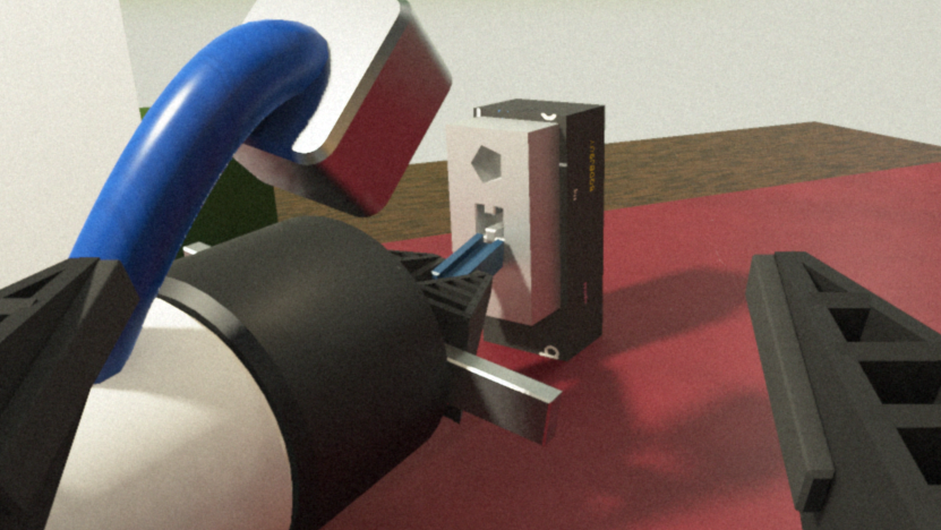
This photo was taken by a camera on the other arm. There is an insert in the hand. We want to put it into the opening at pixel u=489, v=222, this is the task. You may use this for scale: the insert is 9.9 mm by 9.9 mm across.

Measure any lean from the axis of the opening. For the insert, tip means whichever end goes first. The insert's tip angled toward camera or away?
away

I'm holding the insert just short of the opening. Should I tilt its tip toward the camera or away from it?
Toward the camera.

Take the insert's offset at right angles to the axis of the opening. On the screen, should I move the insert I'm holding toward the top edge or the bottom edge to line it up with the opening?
top

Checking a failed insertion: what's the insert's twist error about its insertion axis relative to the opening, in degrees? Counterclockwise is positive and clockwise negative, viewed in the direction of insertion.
-9.9°

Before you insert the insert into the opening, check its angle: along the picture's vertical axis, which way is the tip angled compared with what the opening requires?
Up

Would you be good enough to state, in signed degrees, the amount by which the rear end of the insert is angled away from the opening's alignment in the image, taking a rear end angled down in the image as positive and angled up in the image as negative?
+10.3°

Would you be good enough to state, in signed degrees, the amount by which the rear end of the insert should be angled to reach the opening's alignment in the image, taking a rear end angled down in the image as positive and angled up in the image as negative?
-10.3°

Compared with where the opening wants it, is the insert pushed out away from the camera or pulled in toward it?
Pushed out

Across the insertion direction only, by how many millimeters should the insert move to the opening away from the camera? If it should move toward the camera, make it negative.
-3.2 mm
